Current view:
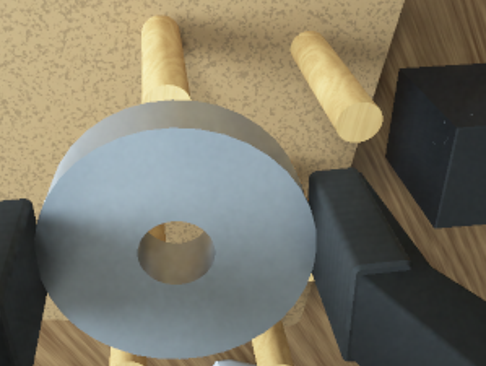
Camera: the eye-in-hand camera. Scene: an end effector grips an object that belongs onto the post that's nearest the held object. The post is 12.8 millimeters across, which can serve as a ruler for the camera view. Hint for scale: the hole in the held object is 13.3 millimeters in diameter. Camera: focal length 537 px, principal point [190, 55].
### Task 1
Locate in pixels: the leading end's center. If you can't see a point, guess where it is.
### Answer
[176, 214]

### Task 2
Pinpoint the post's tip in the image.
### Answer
[167, 106]

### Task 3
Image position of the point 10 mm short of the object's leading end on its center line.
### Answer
[176, 250]

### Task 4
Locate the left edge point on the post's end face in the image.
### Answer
[142, 109]

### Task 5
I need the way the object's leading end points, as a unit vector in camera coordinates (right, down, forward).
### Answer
[-0.02, -0.34, 0.94]

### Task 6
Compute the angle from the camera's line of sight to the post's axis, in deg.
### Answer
31

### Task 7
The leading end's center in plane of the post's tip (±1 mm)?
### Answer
No

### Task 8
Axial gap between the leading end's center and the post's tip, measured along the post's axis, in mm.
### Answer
40 mm

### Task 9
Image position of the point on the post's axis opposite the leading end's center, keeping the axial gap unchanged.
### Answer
[176, 214]

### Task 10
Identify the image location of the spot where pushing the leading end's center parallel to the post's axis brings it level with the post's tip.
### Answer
[167, 107]

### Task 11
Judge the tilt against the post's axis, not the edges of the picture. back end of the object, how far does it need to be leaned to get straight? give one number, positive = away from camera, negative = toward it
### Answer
+6°

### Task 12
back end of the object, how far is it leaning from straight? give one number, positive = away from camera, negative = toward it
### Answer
-6°
